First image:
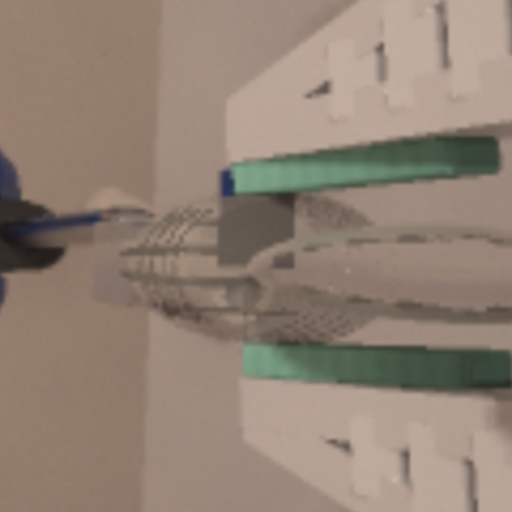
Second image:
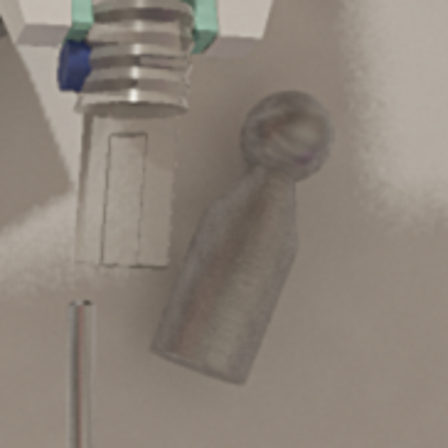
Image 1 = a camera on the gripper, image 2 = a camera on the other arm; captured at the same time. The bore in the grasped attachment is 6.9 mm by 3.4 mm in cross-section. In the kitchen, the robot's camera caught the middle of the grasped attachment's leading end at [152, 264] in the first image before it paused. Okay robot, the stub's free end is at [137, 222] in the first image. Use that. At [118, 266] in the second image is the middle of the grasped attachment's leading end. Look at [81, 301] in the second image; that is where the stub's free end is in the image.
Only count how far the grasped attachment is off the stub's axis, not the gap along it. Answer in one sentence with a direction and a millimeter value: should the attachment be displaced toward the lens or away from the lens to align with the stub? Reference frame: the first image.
It should be displaced 0.7 mm away from the lens.
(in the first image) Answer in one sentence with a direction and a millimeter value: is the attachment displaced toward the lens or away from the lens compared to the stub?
It is displaced 0.7 mm toward the lens.
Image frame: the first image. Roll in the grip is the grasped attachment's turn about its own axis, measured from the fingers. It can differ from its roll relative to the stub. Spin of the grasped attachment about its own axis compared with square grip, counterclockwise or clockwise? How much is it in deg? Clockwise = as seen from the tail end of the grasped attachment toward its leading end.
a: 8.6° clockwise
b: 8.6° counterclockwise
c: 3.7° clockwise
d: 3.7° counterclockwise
c
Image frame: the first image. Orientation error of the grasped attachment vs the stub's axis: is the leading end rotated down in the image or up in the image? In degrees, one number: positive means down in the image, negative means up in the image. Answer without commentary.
-1.4
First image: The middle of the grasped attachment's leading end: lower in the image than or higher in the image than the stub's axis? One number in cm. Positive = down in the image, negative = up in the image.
0.37
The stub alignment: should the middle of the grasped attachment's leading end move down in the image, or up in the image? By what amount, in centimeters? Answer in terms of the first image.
0.37 cm up
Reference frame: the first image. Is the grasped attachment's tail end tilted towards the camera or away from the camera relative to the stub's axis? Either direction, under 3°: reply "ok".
Towards
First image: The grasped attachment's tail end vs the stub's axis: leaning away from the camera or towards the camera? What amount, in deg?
6.6° towards
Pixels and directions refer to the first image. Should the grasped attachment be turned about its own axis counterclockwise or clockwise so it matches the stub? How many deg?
8.2° clockwise
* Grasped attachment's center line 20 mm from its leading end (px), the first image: [260, 267]
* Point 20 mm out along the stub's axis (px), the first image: [266, 209]
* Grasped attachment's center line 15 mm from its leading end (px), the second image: [129, 114]
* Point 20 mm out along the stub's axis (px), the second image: [81, 102]
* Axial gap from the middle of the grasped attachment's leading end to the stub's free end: 0.36 cm
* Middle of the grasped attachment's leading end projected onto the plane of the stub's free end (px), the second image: [118, 301]
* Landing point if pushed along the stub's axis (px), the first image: [133, 264]
